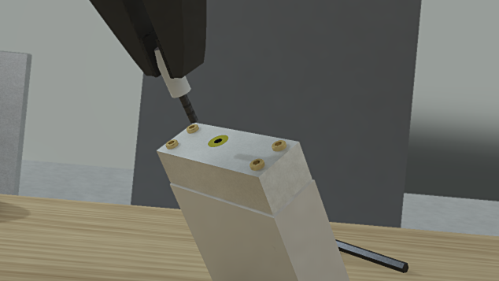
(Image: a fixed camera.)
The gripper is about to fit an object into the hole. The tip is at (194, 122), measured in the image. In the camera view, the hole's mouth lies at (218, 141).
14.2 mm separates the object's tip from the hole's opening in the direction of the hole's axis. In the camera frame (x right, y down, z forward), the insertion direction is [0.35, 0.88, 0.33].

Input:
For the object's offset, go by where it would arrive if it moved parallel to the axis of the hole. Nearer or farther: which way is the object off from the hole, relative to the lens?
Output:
Nearer

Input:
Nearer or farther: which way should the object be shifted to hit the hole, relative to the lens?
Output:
Farther

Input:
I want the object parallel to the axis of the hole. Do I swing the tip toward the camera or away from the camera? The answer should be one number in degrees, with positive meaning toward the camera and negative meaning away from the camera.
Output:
-2

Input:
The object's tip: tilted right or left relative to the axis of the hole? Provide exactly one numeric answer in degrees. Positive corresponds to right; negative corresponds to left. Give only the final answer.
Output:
2

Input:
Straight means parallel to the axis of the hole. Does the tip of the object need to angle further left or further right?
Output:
Further left

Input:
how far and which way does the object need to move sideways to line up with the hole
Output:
6.1 mm right

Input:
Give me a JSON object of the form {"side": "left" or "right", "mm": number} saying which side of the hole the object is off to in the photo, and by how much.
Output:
{"side": "left", "mm": 6.1}
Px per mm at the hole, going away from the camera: 1.0
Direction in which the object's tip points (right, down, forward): [0.39, 0.87, 0.29]
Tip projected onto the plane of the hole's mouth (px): (206, 150)
